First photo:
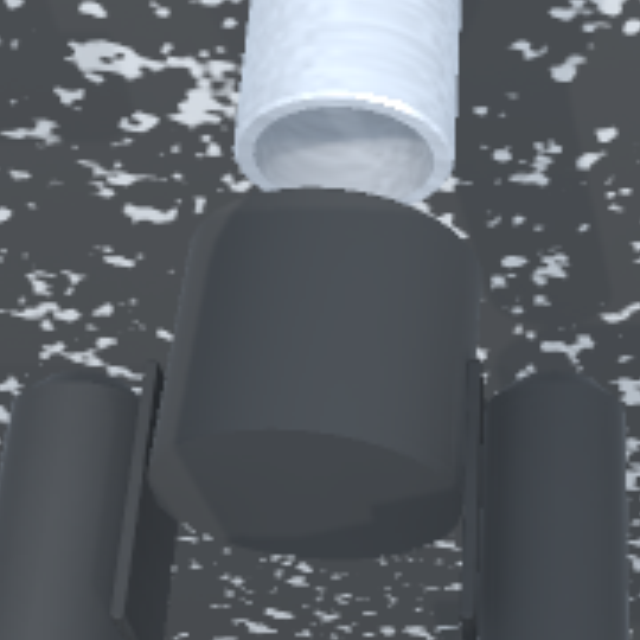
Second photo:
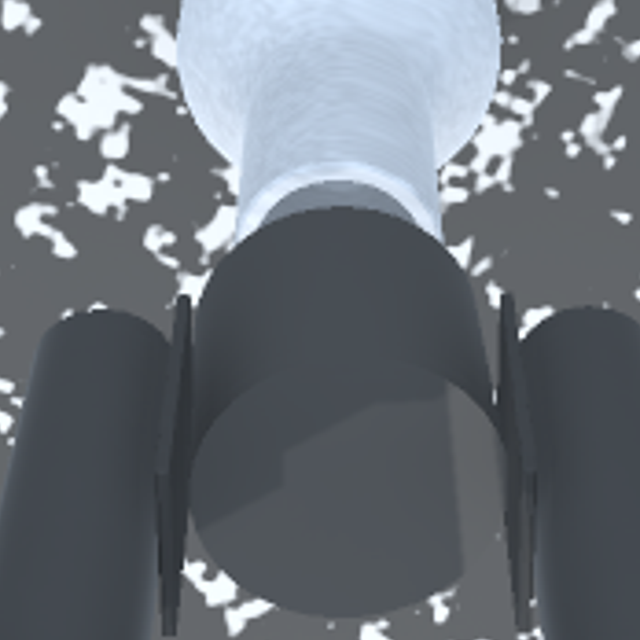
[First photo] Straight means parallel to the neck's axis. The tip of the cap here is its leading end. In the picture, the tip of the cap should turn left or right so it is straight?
left
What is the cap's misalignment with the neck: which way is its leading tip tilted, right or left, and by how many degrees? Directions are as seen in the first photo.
Right, 3 degrees
